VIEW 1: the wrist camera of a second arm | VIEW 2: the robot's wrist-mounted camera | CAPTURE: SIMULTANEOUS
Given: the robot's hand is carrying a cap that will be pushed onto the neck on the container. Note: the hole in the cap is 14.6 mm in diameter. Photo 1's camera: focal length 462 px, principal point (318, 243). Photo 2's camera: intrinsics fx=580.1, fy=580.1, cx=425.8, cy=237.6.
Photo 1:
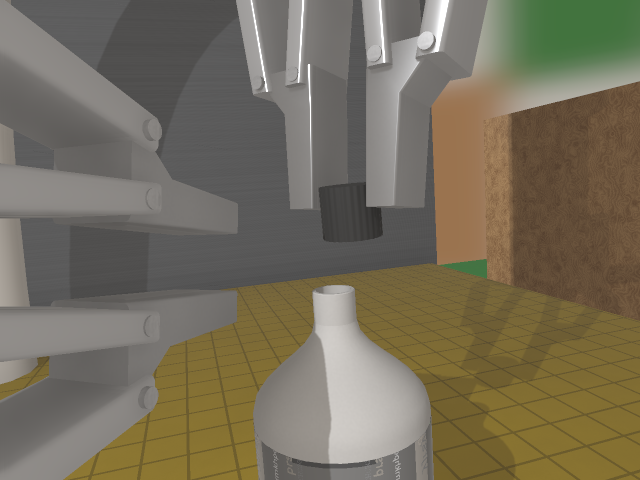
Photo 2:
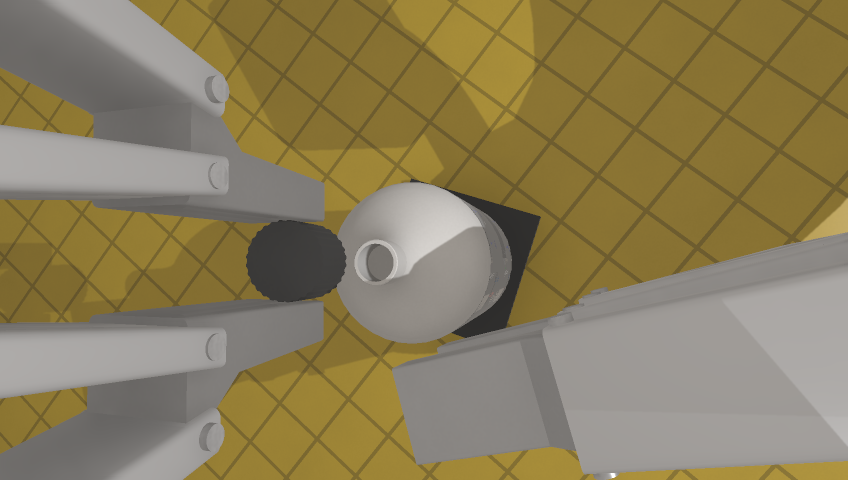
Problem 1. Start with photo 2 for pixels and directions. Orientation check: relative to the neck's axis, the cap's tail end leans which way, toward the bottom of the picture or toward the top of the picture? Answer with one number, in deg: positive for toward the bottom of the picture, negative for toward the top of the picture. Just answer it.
0

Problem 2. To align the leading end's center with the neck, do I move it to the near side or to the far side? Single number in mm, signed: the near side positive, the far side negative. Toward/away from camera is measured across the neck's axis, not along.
12.7

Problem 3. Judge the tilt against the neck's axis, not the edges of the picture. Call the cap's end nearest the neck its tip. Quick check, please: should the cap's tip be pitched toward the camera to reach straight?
Yes

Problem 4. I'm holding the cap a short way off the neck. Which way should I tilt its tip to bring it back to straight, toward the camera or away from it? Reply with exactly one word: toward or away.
toward
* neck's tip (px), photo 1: (333, 289)
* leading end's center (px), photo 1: (353, 236)
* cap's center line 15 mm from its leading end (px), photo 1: (349, 190)
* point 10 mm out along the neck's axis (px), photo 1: (331, 257)
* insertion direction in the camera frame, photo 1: [0.07, 0.99, 0.13]
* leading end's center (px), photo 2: (311, 261)
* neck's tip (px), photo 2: (375, 262)
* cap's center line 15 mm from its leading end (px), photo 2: (287, 261)
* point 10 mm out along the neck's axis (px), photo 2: (363, 262)
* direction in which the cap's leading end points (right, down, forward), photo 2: [0.18, 0.04, 0.98]
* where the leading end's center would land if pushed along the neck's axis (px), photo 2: (333, 261)
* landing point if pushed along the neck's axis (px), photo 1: (355, 280)
